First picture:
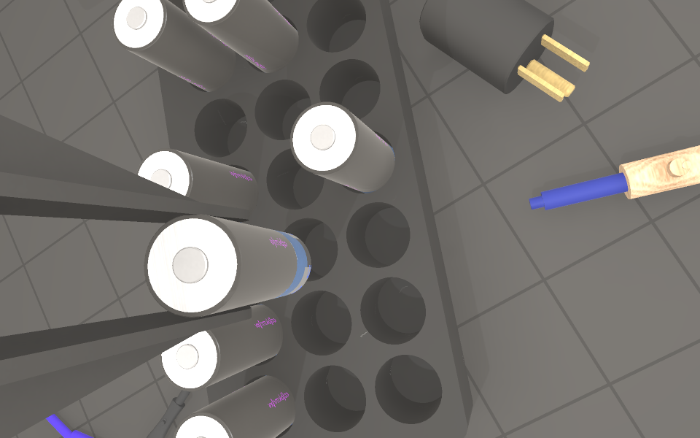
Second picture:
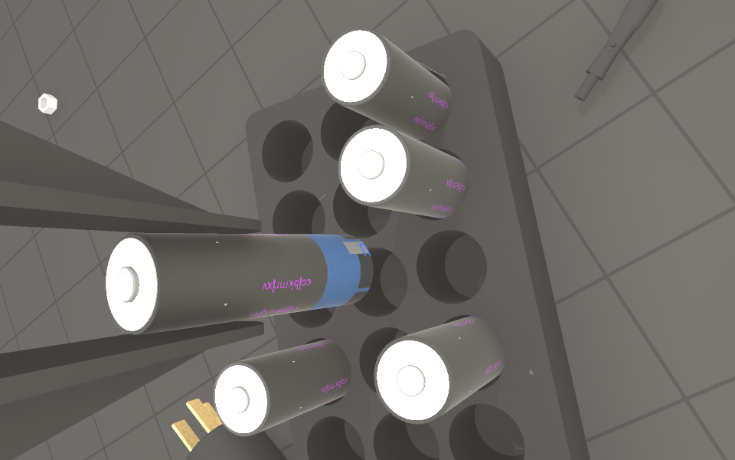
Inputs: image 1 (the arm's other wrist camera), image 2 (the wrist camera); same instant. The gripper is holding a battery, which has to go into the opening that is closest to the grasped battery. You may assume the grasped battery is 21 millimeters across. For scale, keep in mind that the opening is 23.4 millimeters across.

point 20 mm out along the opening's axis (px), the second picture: (346, 284)
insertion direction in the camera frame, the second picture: [0.47, 0.05, 0.88]
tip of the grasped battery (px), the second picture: (346, 269)
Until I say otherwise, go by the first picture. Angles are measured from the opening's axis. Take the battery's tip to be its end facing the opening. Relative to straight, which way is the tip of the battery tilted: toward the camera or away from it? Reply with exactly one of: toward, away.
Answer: away
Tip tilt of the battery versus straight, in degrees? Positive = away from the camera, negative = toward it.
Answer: +9°
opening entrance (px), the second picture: (375, 281)
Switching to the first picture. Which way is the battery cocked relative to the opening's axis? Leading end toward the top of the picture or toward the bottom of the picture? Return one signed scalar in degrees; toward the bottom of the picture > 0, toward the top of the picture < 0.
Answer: 1
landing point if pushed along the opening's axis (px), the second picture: (379, 267)
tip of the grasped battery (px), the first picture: (280, 264)
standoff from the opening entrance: 22 mm
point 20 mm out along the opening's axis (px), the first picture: (286, 249)
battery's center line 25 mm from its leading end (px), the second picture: (287, 273)
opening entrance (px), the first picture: (307, 249)
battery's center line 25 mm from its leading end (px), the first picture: (257, 264)
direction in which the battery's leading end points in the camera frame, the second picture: [0.60, 0.02, 0.80]
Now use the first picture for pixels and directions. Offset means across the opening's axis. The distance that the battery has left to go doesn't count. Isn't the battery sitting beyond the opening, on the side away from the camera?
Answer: Yes
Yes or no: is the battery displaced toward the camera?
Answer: No
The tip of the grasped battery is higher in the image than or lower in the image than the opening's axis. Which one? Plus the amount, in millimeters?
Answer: 5 mm lower
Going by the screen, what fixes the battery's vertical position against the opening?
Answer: Bring it higher
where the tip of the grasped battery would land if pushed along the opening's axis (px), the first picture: (304, 262)
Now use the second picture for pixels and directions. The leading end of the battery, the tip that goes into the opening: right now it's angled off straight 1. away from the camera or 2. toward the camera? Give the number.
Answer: 2
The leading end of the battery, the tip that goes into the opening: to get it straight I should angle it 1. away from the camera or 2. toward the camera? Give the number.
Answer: 1
